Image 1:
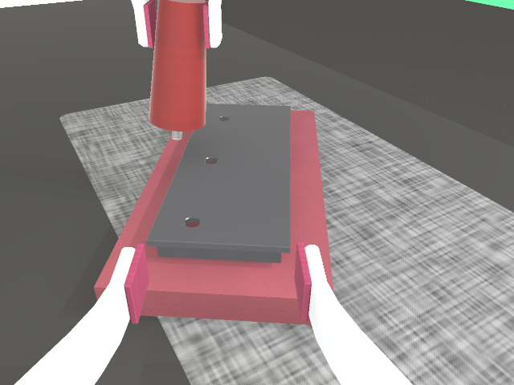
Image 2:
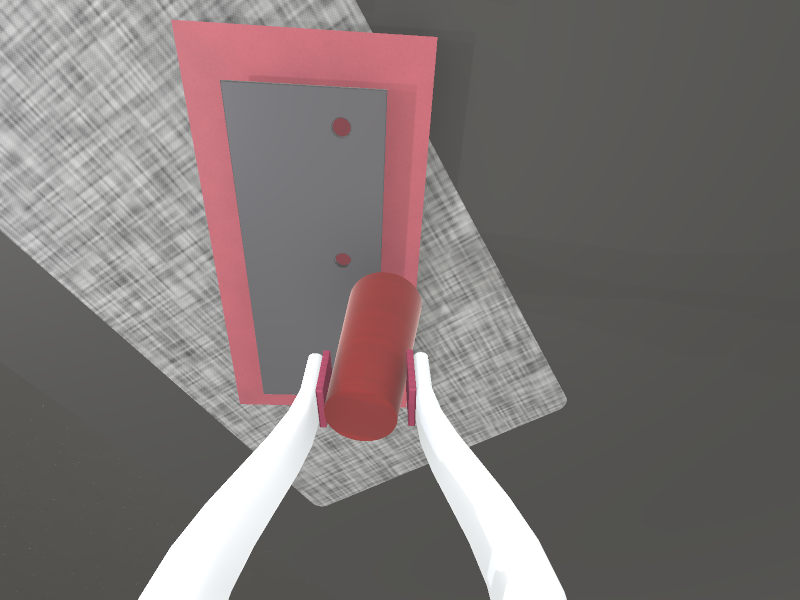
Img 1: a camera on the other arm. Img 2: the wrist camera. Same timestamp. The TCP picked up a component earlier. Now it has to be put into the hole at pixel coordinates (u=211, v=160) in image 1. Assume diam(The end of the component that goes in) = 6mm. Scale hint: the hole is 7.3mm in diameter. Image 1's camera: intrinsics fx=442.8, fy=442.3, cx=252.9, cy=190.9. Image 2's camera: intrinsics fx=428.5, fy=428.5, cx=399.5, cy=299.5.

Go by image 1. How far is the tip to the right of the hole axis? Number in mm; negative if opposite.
-18.5
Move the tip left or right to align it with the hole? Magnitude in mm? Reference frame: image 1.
right, 18.5 mm
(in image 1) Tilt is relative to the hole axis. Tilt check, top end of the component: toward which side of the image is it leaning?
Right
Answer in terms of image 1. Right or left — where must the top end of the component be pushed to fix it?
It must be pushed to the left.
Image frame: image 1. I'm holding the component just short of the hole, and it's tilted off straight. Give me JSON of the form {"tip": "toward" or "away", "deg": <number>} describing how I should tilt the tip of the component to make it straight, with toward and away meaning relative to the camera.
{"tip": "away", "deg": 2}
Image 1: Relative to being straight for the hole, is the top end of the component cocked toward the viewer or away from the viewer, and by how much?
Away from the viewer, 2°
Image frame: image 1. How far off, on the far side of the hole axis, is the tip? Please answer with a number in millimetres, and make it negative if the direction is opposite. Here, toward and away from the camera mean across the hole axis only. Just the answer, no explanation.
+14.7
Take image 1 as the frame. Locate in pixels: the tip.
(176, 138)
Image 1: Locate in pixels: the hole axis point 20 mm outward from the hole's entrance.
(209, 127)
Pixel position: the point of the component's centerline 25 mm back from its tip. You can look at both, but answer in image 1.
(178, 96)
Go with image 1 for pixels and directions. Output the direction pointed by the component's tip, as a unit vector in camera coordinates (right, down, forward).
[-0.12, 0.85, 0.51]
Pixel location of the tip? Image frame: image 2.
(388, 290)
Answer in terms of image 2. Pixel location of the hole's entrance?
(342, 260)
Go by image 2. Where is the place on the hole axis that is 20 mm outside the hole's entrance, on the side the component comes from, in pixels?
(338, 281)
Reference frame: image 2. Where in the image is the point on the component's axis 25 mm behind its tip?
(381, 322)
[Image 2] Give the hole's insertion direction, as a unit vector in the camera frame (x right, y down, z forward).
[-0.03, -0.50, 0.86]
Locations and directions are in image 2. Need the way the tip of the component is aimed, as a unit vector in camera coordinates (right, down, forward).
[0.09, -0.54, 0.83]
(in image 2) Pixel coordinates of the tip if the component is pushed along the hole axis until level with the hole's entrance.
(388, 282)
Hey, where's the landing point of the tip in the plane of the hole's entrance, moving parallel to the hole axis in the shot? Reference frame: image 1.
(178, 150)
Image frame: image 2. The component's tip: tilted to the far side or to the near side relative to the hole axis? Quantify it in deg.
near side, 4 degrees
